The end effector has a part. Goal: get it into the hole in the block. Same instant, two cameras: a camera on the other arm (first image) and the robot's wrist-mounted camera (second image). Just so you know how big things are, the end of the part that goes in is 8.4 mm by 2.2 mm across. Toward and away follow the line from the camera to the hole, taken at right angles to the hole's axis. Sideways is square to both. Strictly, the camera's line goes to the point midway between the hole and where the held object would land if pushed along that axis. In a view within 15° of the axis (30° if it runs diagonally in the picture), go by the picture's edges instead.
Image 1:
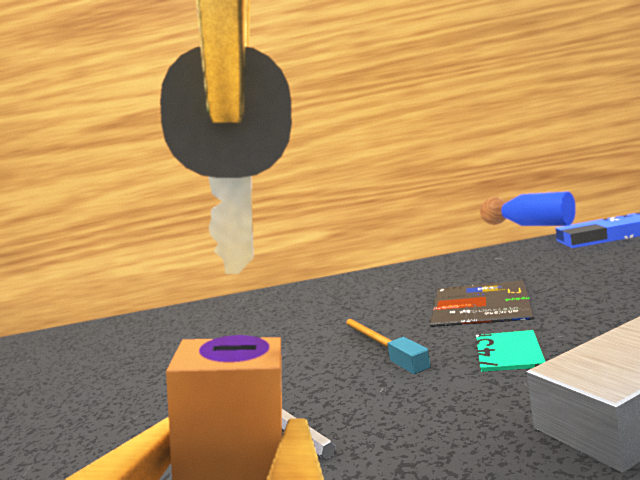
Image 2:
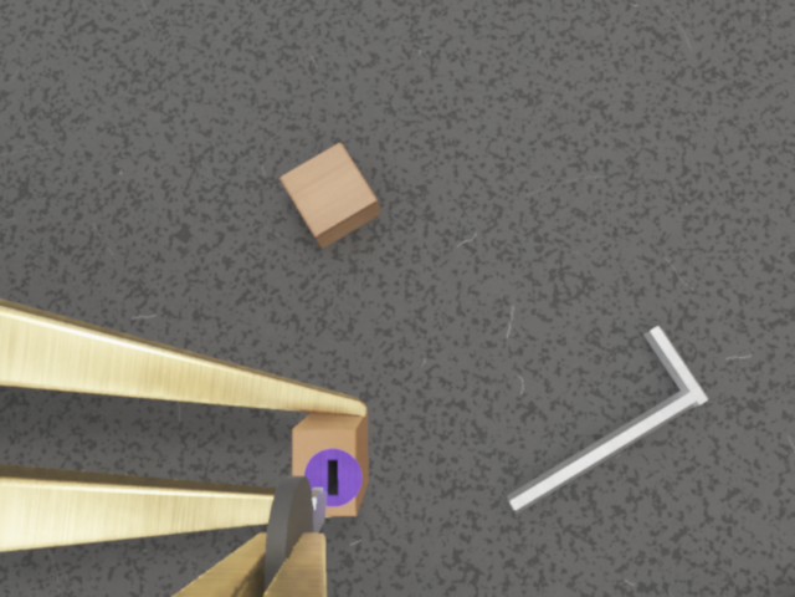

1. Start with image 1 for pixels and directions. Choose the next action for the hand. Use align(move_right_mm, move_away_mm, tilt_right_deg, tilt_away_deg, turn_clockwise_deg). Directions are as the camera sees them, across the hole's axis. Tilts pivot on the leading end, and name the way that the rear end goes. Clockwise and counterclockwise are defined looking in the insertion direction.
align(0.0, 0.0, 0, 0, 0)
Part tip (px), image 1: [232, 272]
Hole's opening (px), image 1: [234, 348]
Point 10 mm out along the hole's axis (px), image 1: [233, 301]
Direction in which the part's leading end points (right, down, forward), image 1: [0.00, 0.98, 0.18]
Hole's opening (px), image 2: [332, 477]
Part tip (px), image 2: [321, 497]
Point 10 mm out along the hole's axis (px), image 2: [326, 489]
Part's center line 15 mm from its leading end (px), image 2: [309, 519]
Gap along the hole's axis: 16.0 mm
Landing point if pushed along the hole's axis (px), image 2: [332, 477]
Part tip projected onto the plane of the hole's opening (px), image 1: [234, 348]
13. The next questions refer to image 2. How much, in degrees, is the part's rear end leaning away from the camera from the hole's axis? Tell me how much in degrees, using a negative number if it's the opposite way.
0.0
